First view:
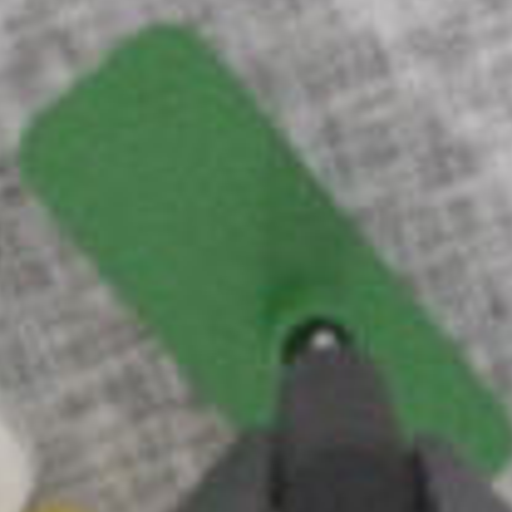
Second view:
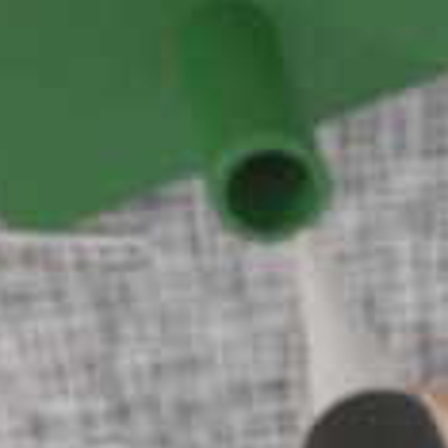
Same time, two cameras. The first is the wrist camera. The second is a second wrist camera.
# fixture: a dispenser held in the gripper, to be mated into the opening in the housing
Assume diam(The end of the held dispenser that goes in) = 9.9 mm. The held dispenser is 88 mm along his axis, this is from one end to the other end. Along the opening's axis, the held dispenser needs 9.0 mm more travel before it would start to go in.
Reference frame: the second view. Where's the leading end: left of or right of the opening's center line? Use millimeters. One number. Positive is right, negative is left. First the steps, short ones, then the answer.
Leading end at (305, 237), opening at (270, 192)
Gap along the axis ≈ 9.0 mm
Pushed straight in, it lands at (294, 199)
Its miss has a component of 20.3 px right
Scale that way ≈ 8.54 px/mm
Offset = 20.3 / 8.54 = 2.4 mm
Answer: 2.4
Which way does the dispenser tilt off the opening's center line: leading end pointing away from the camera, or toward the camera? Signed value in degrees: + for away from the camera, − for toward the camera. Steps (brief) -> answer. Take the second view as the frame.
Leading end at (305, 237)
30 mm back along its center line: (352, 382)
If it were straight, that would be at (352, 393)
The difference has a component of 10.3 px toward the camera
At about 8.31 px/mm, that's 10.3 / 8.31 = 1.2 mm
Its rear end leans asin(1.2 / 30) = 2° that way, so its leading end points away from the camera
Answer: 2
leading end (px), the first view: (324, 342)
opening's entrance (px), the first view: (318, 353)
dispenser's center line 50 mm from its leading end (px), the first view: (334, 416)
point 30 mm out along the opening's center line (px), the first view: (332, 389)
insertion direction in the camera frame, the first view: [-0.07, -0.11, 0.99]
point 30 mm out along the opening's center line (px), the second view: (310, 334)
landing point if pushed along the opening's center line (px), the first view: (320, 333)
